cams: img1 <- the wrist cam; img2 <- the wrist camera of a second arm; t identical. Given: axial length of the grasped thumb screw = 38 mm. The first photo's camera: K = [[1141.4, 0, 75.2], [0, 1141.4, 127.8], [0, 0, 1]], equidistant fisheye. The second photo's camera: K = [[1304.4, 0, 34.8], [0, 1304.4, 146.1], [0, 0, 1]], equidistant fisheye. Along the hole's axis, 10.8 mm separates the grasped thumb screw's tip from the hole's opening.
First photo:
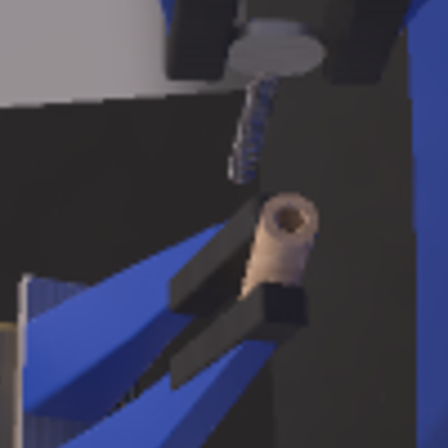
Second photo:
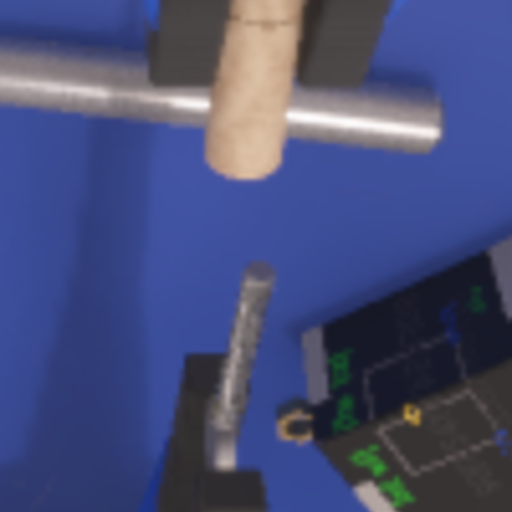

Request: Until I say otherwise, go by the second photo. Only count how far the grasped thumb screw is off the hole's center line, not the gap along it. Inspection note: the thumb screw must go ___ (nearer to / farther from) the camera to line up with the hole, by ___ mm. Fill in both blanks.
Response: Farther from, 8.5 mm
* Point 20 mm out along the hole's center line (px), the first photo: (309, 152)
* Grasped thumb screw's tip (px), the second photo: (260, 271)
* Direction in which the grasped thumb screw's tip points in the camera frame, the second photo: [0.05, -0.77, -0.64]
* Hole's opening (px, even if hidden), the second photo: (242, 154)
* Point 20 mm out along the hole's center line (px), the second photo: (226, 274)
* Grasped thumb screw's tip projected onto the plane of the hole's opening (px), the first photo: (233, 207)
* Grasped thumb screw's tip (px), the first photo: (240, 172)
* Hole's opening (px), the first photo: (290, 218)
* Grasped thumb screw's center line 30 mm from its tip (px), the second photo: (223, 425)
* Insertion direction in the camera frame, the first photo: [0.02, 0.55, 0.83]
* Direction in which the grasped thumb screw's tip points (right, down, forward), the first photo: [-0.01, 0.52, 0.86]
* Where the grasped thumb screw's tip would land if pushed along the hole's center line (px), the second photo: (271, 203)

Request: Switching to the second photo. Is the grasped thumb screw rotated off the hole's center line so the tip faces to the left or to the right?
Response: Right

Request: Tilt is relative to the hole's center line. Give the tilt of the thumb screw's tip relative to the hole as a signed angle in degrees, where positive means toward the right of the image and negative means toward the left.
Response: +2.7°

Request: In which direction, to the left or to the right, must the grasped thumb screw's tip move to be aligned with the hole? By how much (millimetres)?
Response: Left, 4.2 mm

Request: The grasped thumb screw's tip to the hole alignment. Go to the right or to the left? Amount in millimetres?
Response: Left, 4.2 mm

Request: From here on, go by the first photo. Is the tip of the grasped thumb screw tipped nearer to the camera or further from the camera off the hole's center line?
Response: Further

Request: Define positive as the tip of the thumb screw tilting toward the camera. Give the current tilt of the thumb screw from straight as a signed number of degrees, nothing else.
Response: -1.9
